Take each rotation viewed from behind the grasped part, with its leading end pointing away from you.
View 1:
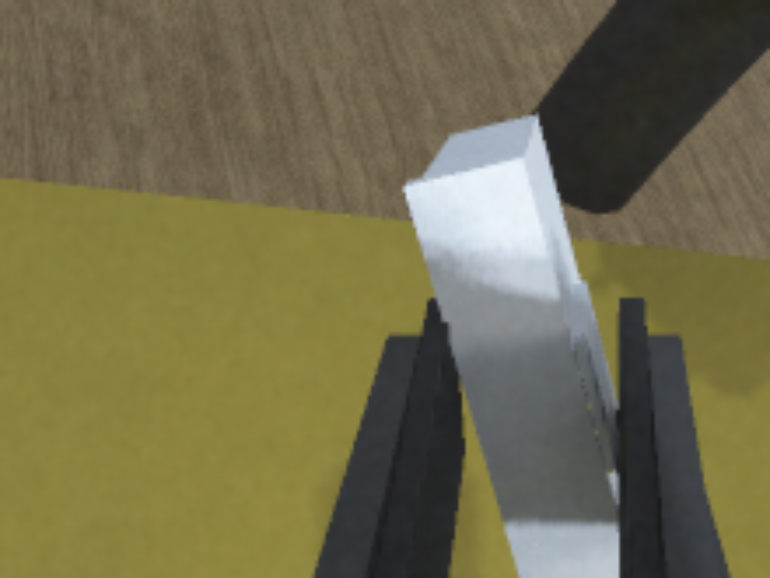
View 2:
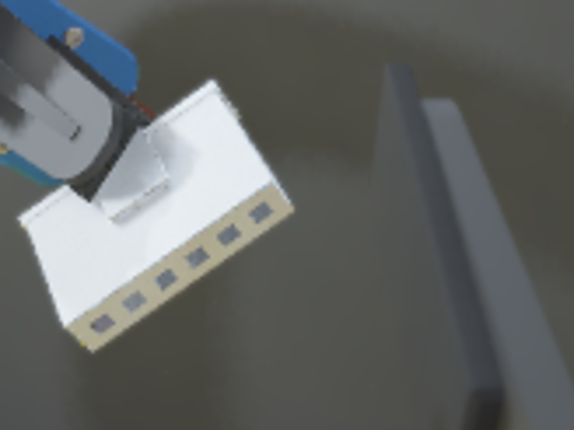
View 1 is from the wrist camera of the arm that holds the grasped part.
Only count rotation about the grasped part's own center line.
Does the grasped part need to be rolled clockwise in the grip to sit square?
Yes
